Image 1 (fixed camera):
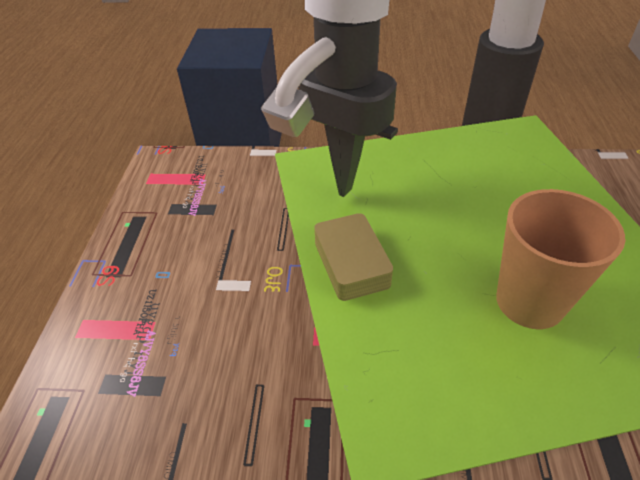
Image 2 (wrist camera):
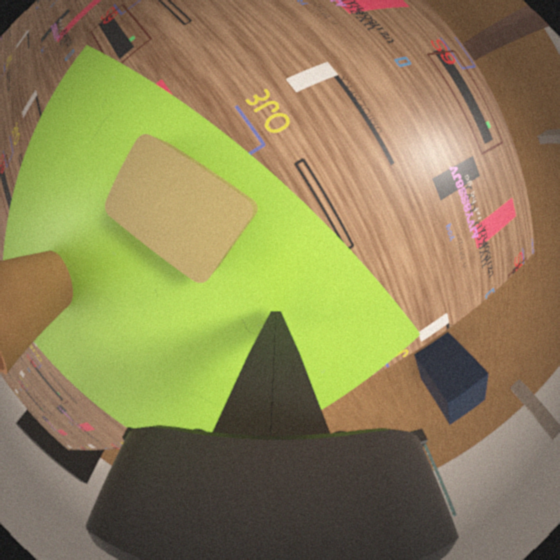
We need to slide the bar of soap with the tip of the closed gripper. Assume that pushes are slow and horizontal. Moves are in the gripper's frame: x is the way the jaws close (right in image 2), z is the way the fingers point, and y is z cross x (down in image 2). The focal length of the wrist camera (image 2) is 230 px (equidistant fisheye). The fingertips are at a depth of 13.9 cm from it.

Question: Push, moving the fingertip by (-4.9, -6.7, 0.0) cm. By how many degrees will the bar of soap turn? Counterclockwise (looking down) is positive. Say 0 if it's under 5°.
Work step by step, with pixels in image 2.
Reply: The push goes from (276, 321) to (185, 211).
In image 2, it goes mostly up.
The center of mass is at (177, 205).
The push's line passes through the center of mass.
Pushing up, through the center of mass, slides it with almost no turn.
Answer: 0
